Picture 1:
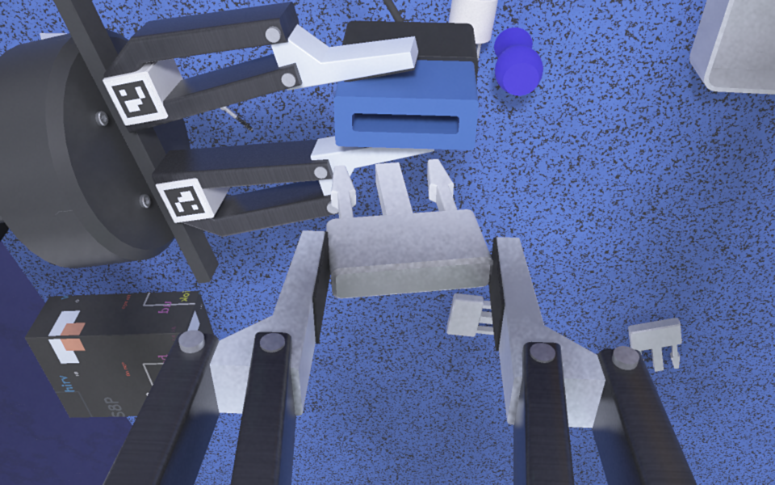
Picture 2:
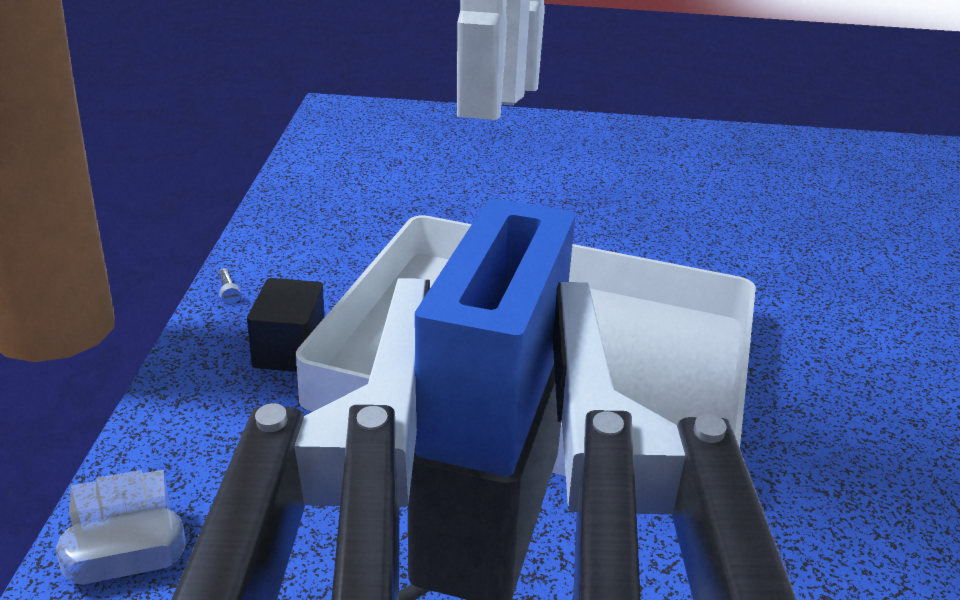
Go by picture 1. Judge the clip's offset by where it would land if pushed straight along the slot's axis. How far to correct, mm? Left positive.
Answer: -4.5 mm
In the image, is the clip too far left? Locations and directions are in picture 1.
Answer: Yes
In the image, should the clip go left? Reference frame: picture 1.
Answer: No
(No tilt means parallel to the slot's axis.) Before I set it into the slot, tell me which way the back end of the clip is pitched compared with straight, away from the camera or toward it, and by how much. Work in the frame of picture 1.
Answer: Toward the camera by 3°
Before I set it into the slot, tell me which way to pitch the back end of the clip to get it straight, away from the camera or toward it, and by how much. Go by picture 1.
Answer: Away from the camera by 3°
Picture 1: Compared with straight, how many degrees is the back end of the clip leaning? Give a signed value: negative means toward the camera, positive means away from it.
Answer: -3°
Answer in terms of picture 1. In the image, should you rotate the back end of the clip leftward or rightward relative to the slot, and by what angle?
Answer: Leftward, 9°
